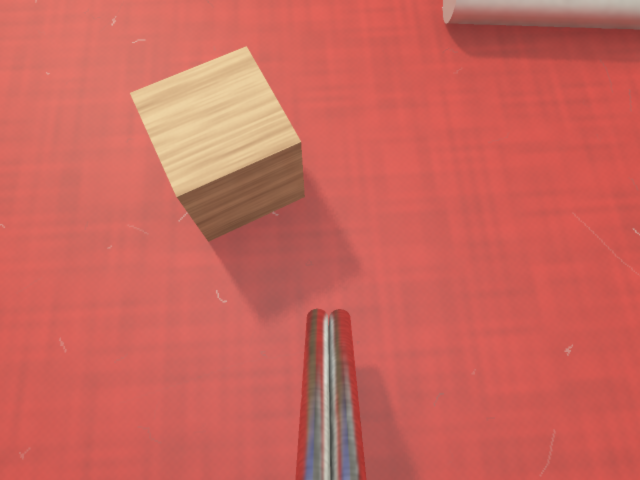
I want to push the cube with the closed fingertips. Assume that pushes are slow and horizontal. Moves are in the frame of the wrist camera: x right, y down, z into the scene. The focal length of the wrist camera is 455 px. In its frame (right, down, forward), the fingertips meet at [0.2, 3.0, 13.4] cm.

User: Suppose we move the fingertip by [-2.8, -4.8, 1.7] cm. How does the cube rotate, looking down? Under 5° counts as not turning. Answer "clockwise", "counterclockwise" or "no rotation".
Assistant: no rotation
